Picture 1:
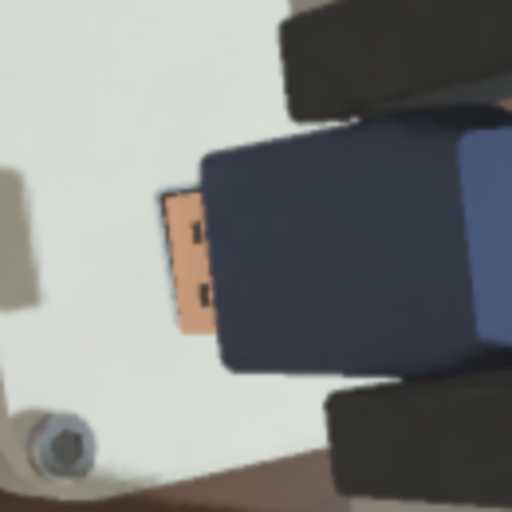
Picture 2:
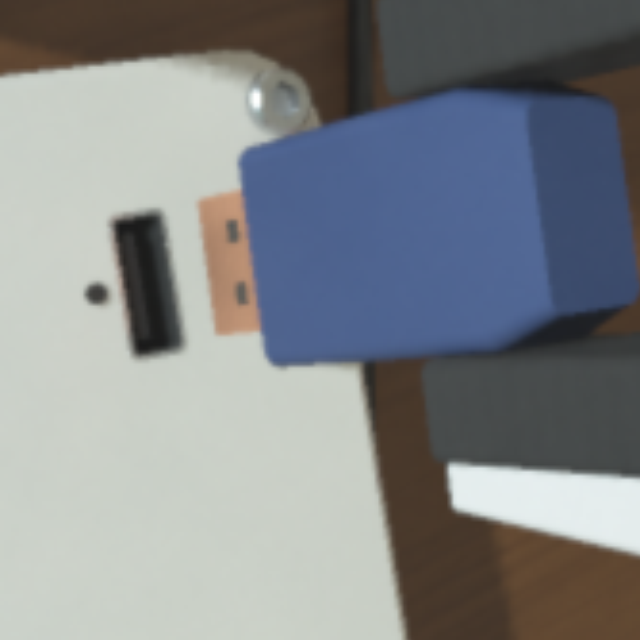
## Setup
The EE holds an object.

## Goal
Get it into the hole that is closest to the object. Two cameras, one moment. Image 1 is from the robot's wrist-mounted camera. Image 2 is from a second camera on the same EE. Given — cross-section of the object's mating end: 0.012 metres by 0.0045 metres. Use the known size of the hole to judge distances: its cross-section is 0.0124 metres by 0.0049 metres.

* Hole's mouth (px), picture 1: (192, 256)
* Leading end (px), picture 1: (195, 263)
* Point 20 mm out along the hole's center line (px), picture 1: (305, 241)
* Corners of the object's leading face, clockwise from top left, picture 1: (164, 197), (210, 193), (225, 328), (179, 335)
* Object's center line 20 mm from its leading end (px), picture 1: (307, 254)
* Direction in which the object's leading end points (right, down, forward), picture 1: [-0.42, 0.01, 0.91]
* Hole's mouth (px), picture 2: (147, 284)
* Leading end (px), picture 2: (227, 265)
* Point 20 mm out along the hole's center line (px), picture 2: (252, 270)
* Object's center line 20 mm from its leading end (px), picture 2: (352, 243)
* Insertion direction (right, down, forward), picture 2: [-0.48, 0.05, 0.88]
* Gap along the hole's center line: 8.0 mm
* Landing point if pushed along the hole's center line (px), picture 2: (186, 270)
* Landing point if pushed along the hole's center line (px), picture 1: (154, 269)

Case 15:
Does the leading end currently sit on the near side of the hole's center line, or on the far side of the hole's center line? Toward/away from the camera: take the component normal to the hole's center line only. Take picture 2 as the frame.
Far side

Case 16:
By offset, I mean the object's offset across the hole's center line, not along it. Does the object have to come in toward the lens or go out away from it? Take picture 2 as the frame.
in

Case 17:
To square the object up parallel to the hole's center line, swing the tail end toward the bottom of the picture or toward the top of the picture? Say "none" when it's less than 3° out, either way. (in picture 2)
none

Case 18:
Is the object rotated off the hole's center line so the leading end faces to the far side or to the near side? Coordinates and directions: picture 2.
Near side

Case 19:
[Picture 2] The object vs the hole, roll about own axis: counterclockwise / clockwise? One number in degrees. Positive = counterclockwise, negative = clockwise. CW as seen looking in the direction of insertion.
-2.5

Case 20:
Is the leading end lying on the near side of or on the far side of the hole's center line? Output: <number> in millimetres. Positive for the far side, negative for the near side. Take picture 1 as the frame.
-4.1

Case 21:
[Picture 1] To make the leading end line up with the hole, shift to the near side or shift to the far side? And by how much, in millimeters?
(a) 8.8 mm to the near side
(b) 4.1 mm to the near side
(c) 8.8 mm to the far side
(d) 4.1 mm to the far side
d

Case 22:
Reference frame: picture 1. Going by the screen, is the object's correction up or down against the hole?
The correction is up on the screen.
